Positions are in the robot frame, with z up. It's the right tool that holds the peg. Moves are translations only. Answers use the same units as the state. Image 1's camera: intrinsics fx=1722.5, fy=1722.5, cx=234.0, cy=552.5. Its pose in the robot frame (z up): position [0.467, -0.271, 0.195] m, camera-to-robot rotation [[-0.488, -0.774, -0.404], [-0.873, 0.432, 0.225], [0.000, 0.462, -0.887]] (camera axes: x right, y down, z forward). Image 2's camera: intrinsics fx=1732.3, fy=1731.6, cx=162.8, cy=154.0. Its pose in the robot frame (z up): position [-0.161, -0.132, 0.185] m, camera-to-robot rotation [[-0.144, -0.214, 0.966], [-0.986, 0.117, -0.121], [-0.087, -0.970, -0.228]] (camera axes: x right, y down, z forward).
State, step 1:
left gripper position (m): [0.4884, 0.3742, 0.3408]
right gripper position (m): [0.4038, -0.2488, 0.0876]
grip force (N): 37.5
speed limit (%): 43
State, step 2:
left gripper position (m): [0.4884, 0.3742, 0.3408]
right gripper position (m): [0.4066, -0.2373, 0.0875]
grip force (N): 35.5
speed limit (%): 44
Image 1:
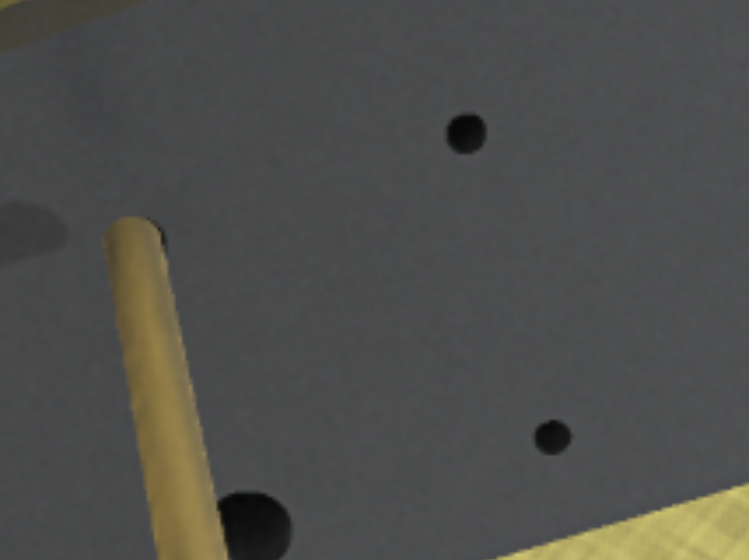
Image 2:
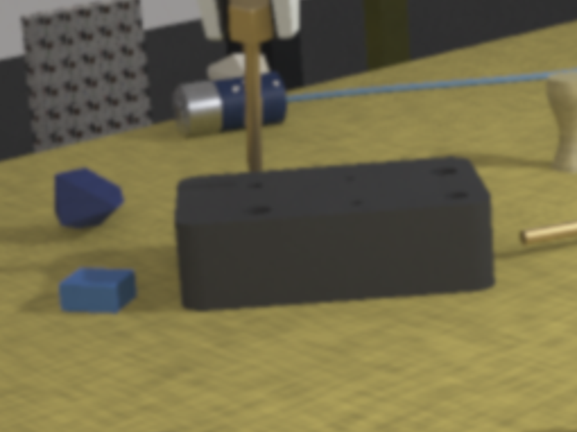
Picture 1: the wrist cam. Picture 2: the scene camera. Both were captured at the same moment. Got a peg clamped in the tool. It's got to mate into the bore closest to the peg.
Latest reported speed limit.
44%
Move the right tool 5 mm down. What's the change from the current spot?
[0.0000, 0.0000, -0.0050]
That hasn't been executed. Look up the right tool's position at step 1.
[0.4038, -0.2488, 0.0876]
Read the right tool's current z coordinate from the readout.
0.0875 m
